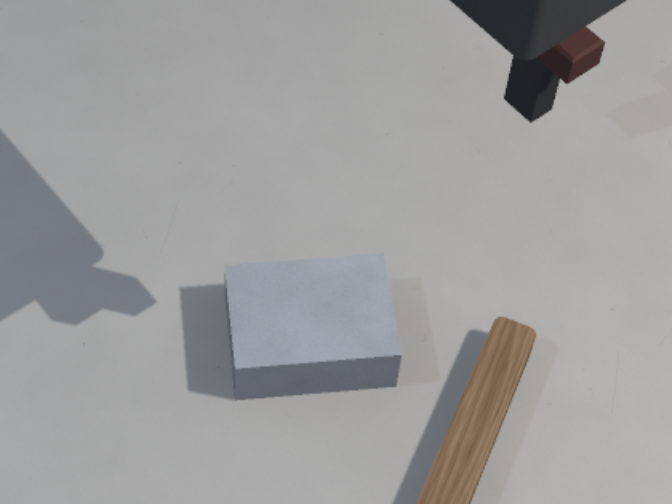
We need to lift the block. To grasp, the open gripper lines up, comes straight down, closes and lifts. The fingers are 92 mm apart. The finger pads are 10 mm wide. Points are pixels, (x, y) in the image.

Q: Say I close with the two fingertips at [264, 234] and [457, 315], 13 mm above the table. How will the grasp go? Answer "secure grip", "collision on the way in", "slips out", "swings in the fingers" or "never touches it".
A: slips out
